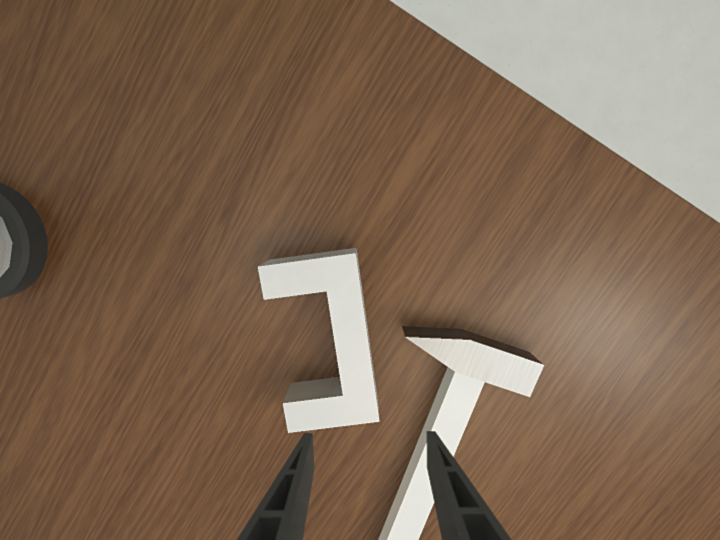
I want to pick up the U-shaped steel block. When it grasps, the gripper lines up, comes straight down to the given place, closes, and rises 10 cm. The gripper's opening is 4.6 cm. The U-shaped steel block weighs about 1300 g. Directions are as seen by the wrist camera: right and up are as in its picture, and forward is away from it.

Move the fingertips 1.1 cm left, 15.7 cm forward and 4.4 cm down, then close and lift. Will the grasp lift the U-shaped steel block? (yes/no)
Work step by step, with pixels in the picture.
Open fingertips: (322, 418) and (380, 417)
Their height above the table: 0.6 cm
Way in: a finger hits the U-shaped steel block at (313, 427).
Answer: no
